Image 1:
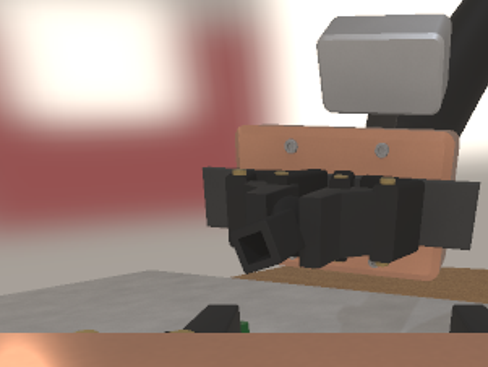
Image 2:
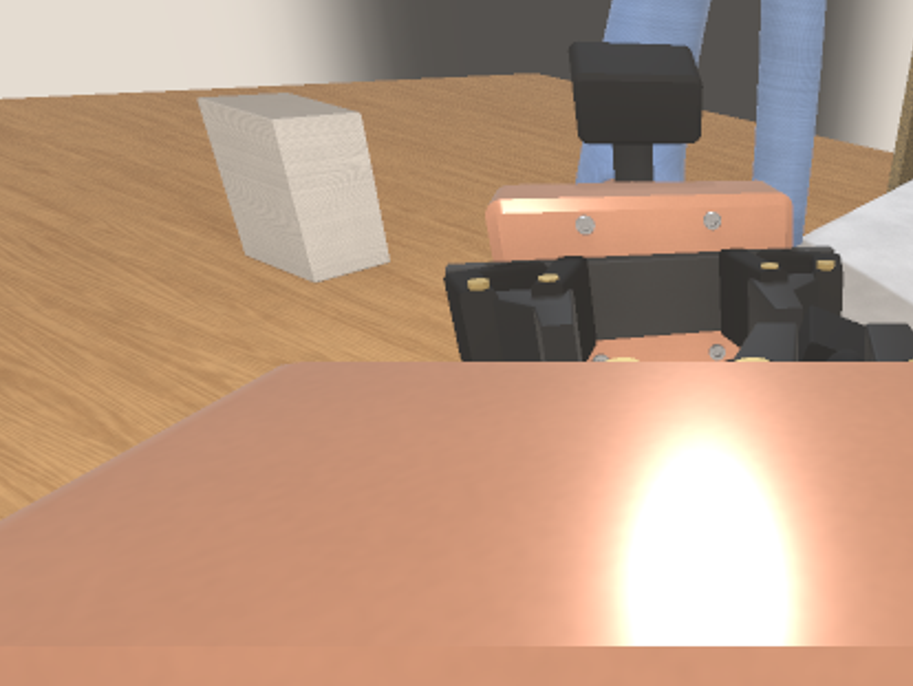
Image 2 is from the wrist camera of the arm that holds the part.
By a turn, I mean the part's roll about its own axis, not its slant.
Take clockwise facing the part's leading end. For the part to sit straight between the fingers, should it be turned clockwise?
yes
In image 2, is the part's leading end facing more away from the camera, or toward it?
away
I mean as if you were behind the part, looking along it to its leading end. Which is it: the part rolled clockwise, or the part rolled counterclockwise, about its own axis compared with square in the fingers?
clockwise
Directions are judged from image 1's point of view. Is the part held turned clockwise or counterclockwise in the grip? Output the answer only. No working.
counterclockwise
